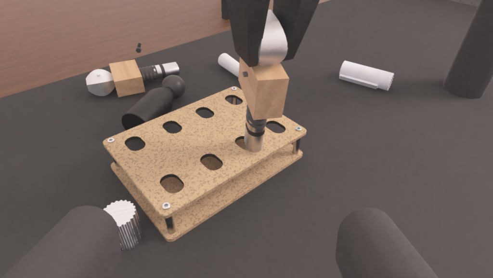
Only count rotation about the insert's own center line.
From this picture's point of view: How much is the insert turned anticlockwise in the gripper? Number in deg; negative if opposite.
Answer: -13

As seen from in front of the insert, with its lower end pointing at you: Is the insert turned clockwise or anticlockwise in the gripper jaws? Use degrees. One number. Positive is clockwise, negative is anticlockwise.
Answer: -13

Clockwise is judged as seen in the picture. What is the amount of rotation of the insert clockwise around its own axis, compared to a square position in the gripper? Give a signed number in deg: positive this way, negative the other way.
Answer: 13

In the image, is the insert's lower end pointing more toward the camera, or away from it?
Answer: away
